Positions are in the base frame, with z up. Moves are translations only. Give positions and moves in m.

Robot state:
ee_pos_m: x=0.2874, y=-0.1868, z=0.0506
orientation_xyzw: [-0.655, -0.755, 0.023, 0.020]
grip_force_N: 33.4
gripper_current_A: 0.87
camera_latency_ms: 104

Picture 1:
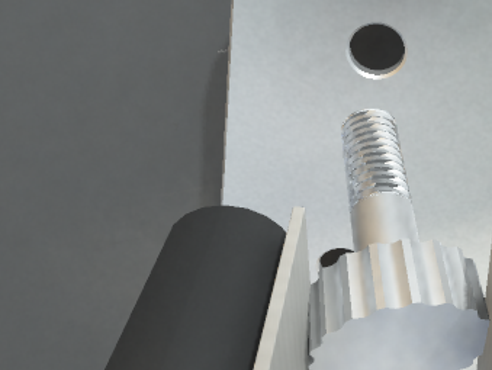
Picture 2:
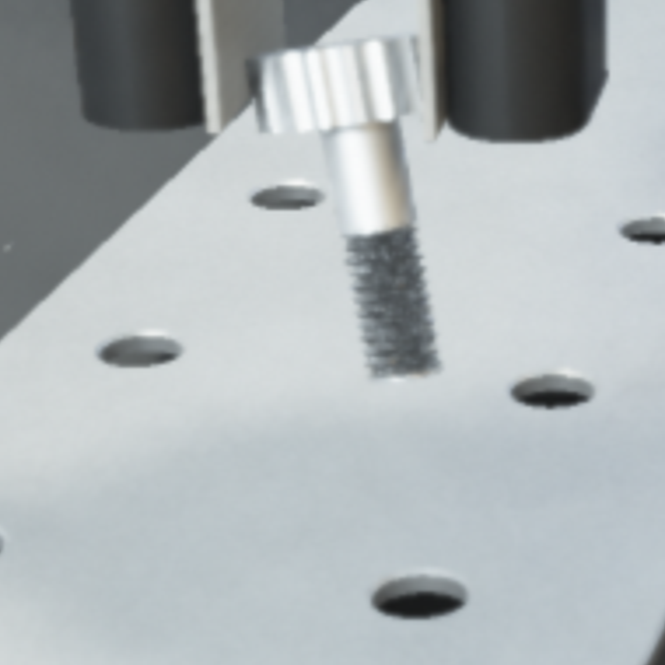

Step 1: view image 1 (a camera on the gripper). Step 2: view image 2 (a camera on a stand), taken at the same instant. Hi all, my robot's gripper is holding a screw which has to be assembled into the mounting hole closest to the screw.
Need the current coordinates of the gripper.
x=0.2874, y=-0.1868, z=0.0506
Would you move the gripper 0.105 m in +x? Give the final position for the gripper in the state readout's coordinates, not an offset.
x=0.3924, y=-0.1868, z=0.0506
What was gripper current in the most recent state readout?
0.87 A
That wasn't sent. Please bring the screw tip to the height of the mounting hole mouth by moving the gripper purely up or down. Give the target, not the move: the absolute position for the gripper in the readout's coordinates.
x=0.2874, y=-0.1868, z=0.0327
